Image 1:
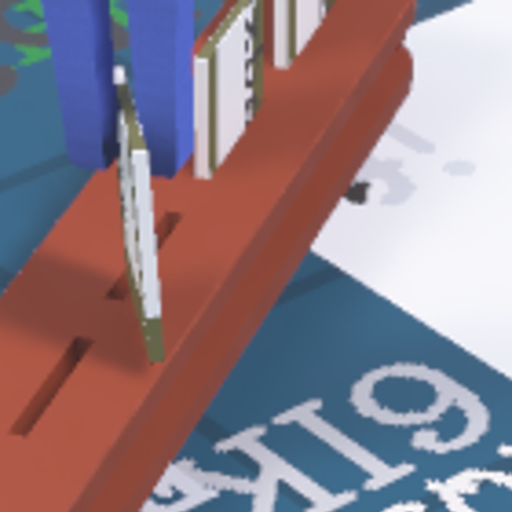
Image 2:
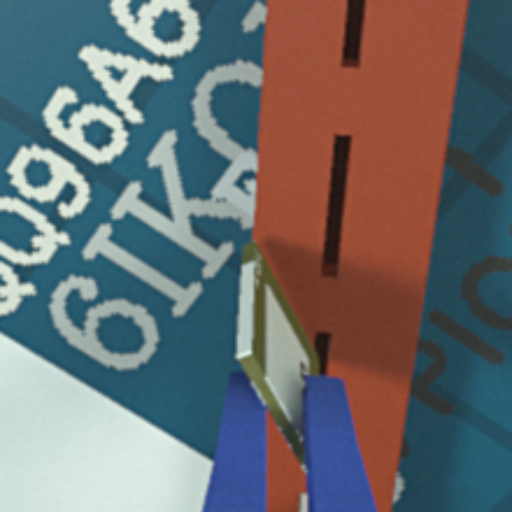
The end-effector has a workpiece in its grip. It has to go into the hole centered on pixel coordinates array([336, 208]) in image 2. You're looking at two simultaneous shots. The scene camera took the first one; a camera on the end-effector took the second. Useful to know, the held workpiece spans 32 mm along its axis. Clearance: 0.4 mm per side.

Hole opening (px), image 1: (51, 385)
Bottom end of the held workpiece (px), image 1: (145, 317)
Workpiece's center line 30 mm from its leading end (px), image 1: (128, 122)
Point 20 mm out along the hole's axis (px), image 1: (46, 259)
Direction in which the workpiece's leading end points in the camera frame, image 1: [0.11, 0.74, 0.66]
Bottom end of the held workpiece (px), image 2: (281, 301)
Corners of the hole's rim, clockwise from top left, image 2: (334, 134), (352, 135), (337, 278), (320, 276)
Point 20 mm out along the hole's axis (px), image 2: (336, 266)
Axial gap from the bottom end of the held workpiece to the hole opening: 2 mm
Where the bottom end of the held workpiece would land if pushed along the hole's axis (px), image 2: (282, 294)
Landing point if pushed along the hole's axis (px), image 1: (145, 333)
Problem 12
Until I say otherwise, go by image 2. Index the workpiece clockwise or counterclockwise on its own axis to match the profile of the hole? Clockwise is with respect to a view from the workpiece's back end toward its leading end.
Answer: Clockwise
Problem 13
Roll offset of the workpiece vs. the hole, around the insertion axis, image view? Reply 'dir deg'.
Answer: ccw 29
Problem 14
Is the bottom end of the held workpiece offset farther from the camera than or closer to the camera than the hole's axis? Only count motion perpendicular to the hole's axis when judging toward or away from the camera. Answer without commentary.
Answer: Farther
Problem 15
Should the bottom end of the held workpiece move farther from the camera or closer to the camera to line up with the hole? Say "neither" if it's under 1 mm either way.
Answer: Closer
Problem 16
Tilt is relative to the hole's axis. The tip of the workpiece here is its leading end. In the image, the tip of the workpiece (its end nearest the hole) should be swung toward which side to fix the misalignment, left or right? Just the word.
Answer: right
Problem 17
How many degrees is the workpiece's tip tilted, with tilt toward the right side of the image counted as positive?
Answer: -4°
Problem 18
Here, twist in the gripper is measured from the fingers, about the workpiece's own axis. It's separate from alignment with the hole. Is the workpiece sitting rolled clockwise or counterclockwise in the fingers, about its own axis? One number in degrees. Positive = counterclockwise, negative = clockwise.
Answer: 30
